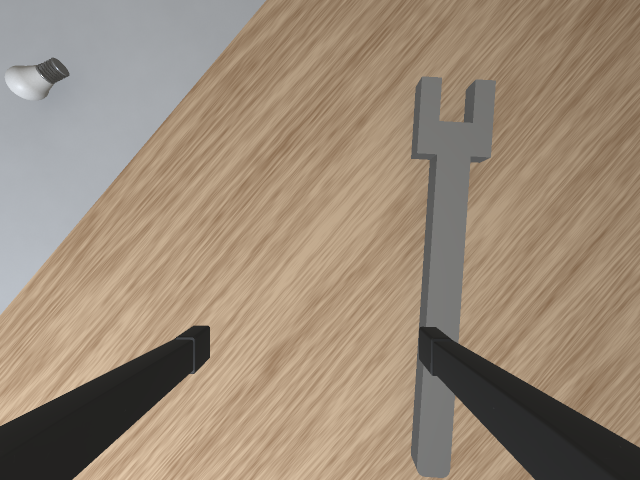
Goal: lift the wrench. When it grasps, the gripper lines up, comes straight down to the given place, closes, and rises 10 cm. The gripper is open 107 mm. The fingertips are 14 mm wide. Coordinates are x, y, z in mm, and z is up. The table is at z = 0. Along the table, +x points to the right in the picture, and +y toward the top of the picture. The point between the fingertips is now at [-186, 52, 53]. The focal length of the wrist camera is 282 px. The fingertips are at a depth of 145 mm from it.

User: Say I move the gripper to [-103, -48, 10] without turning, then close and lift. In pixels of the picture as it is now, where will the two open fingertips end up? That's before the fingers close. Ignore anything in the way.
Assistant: [359, 467] and [521, 469]

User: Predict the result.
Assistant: It swings in the fingers, since they grip too far from its center of mass.

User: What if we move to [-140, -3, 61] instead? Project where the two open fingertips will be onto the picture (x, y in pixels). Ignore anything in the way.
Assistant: [296, 461] and [519, 464]

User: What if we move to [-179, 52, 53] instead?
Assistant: [223, 342] and [432, 343]

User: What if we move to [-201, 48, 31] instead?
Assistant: [198, 334] and [379, 335]
